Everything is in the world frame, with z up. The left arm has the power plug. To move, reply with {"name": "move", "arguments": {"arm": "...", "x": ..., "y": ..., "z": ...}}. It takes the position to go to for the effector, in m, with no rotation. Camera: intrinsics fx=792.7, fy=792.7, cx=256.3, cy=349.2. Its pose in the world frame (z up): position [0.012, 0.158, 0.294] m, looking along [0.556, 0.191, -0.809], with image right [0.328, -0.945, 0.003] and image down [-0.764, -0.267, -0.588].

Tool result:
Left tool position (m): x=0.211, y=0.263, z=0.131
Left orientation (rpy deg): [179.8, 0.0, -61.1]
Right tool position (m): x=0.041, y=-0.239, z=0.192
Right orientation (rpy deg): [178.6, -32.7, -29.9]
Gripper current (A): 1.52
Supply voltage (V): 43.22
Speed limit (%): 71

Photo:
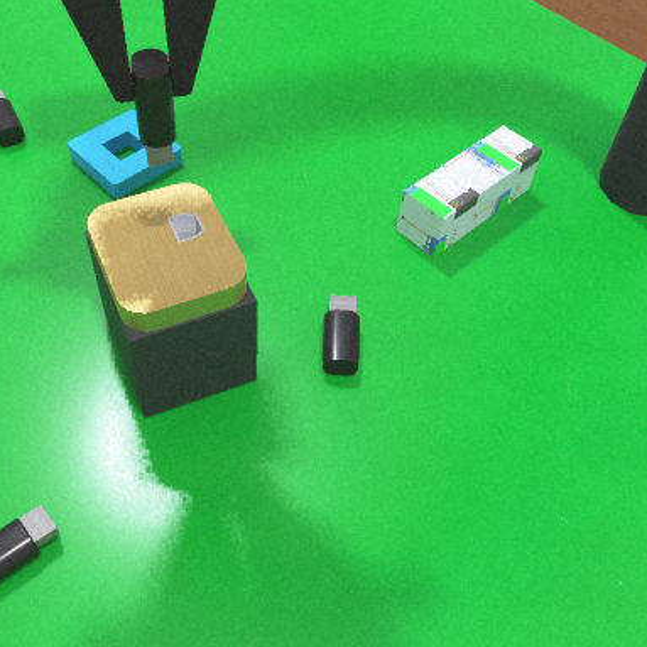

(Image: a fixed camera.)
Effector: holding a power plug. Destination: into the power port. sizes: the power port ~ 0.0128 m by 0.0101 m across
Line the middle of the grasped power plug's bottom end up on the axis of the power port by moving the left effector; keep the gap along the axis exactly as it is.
{"name": "move", "arguments": {"arm": "left", "x": 0.214, "y": 0.257, "z": 0.131}}
